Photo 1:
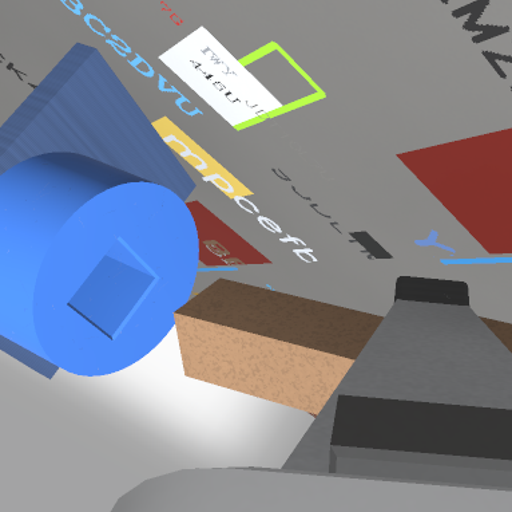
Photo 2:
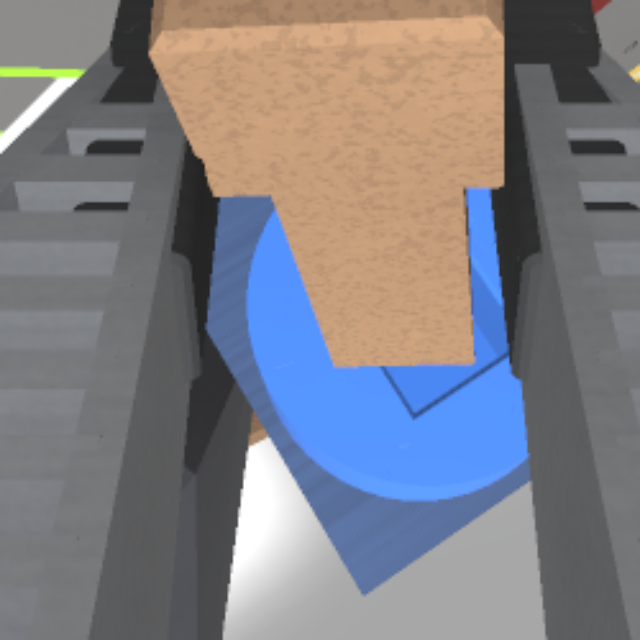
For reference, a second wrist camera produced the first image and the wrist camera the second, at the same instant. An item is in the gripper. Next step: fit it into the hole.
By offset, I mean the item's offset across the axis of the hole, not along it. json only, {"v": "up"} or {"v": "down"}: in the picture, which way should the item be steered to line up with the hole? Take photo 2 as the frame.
{"v": "up"}
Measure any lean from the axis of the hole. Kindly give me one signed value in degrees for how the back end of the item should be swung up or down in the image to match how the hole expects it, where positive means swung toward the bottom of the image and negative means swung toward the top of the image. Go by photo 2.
+7°
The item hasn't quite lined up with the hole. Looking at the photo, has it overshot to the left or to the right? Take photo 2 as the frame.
It has overshot to the left.
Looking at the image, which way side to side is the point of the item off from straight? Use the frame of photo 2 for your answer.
Right
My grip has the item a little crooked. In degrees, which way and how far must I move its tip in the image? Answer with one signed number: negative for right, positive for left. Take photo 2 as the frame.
6°
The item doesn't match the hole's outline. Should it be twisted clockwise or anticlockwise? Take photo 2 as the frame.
anticlockwise
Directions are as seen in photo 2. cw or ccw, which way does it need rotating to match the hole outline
ccw
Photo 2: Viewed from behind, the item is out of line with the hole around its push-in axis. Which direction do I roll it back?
Counterclockwise
